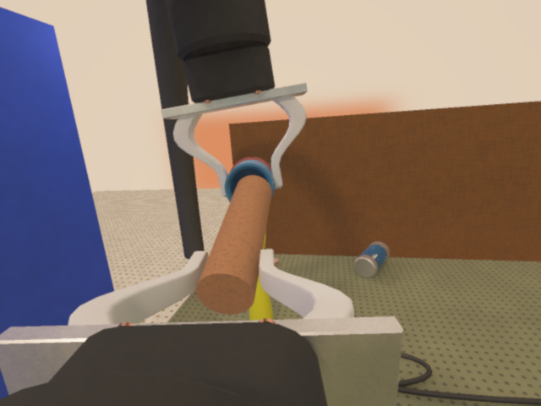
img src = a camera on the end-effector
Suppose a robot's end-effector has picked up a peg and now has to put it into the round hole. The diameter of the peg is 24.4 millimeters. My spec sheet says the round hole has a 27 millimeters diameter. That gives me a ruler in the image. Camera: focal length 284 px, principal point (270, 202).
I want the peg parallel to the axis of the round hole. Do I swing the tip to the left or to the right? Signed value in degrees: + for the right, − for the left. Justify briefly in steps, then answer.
Tip at (253, 191)
50 mm back along its center line: (241, 237)
If it were straight, that would be at (248, 211)
The difference has a component of 7.8 px to the left
At about 1.93 px/mm, that's 7.8 / 1.93 = 4.0 mm
Its back end leans asin(4.0 / 50) = 5° that way, so its tip points to the right
Answer: -5
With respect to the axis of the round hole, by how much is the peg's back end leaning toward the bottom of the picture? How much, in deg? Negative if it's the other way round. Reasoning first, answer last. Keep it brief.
Tip at (253, 191)
50 mm back along its center line: (241, 237)
If it were straight, that would be at (248, 211)
The difference has a component of 26.7 px toward the bottom of the picture
At about 1.84 px/mm, that's 26.7 / 1.84 = 14.5 mm
Its back end leans asin(14.5 / 50) = 17° that way, so its tip points toward the top of the picture
Answer: 17
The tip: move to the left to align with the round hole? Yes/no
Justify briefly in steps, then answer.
Tip at (253, 191), round hole at (249, 188)
Gap along the axis ≈ 3.8 mm
Pushed straight in, it lands at (254, 190)
Its miss has a component of 4.8 px to the right
Scale that way ≈ 1.45 px/mm
Offset = 4.8 / 1.45 = 3.3 mm
Answer: yes
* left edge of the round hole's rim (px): (229, 188)
